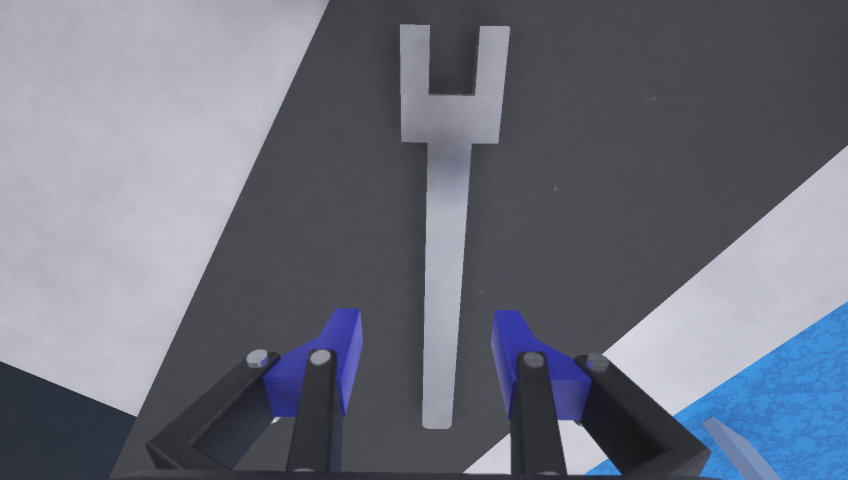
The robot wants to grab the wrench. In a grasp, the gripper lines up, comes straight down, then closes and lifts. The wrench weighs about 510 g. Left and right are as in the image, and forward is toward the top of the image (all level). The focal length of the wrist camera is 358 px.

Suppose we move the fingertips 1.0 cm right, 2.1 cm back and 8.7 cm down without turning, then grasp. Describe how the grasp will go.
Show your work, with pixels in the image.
Open fingertips: (408, 254) and (481, 254)
Their height above the table: 0.4 cm
Way in: clear.
The fingers overlap it by 0.8 cm from their tips.
Width at the pads: 1.9 cm
Once gripped, the pads press on it head-on.
Weight: about 510 g
Center of mass: (443, 258), 0.2 cm horizontally from the middle of where it's gripped
The pads can hold that.
Answer: It's held firmly, and lifts cleanly.
